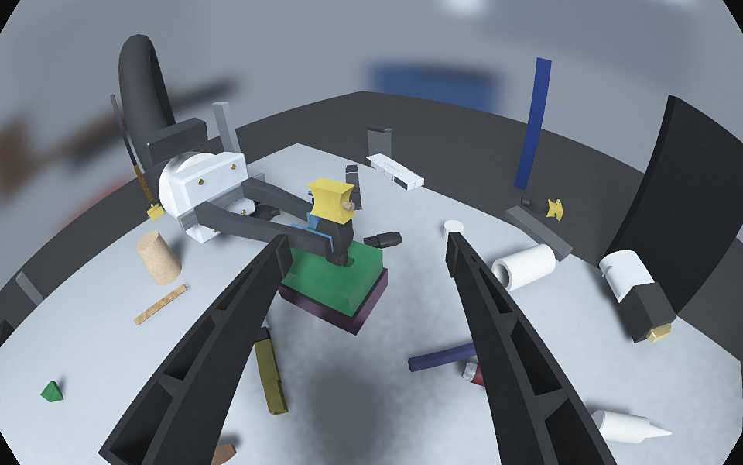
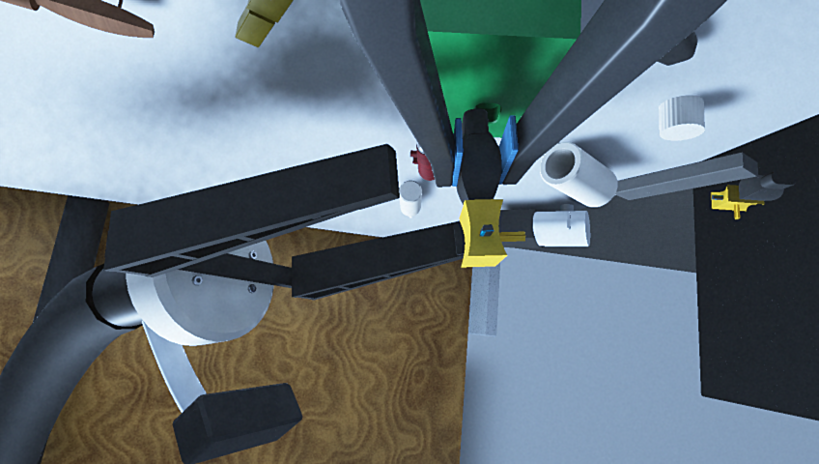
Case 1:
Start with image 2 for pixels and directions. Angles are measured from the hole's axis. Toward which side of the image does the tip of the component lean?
Left
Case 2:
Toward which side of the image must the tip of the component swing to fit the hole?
Right
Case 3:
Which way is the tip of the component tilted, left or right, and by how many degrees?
Left, 7 degrees
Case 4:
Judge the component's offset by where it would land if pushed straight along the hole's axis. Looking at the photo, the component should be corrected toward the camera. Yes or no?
No
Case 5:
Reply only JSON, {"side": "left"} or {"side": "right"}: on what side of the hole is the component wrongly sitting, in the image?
{"side": "left"}
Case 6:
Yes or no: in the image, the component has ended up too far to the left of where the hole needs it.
Yes
